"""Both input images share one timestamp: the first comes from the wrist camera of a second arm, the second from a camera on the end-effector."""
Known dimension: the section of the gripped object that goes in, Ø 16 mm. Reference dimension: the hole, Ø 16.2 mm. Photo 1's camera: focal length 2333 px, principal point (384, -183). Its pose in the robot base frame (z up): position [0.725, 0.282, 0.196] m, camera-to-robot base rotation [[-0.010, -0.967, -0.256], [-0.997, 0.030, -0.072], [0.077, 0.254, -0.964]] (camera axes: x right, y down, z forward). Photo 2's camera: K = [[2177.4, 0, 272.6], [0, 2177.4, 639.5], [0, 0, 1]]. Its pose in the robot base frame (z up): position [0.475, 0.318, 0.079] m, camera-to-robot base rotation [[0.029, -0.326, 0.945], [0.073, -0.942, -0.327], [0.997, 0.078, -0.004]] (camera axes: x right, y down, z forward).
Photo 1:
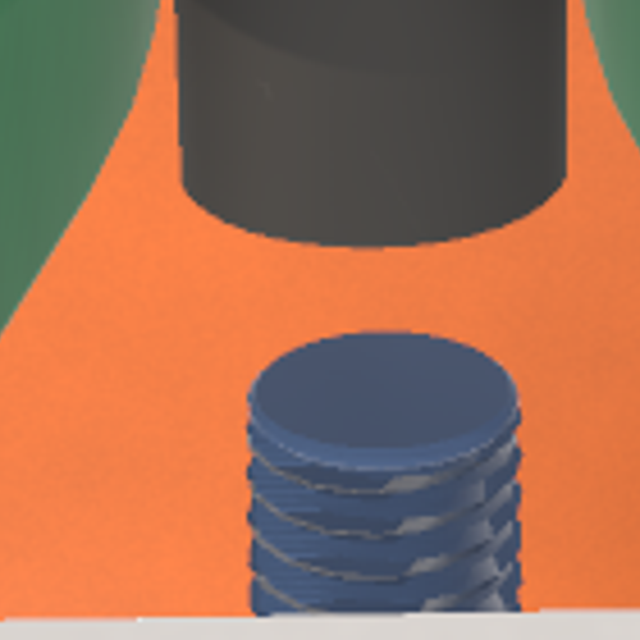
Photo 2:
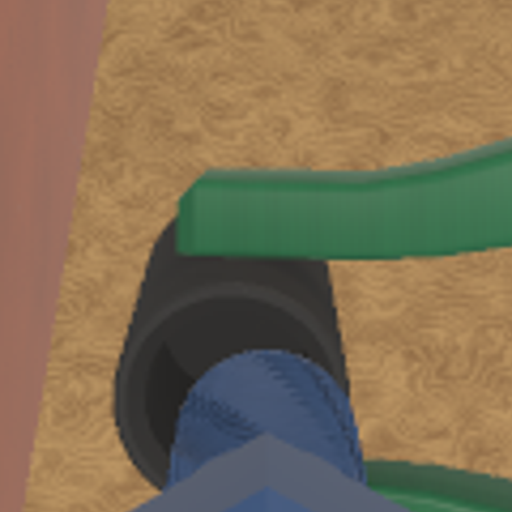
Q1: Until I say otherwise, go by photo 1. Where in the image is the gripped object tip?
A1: (382, 386)
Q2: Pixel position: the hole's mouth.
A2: (373, 173)
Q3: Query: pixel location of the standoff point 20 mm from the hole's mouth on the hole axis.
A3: (378, 493)
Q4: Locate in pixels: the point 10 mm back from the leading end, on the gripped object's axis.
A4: (385, 546)
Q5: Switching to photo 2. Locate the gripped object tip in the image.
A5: (266, 435)
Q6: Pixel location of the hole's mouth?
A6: (231, 401)
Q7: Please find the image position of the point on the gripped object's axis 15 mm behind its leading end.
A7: (266, 480)
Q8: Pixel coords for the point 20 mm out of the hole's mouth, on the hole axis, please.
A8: (228, 455)
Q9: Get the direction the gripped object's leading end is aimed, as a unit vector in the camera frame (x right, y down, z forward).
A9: [-0.01, -0.33, 0.94]
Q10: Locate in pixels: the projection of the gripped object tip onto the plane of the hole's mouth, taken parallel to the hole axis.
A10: (265, 405)
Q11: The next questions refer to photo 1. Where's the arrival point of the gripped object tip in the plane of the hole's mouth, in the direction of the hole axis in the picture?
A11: (380, 194)
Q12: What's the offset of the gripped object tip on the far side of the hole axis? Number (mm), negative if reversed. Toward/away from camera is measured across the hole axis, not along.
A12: -3
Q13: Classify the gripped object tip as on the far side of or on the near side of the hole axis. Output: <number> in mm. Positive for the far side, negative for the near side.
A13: -3
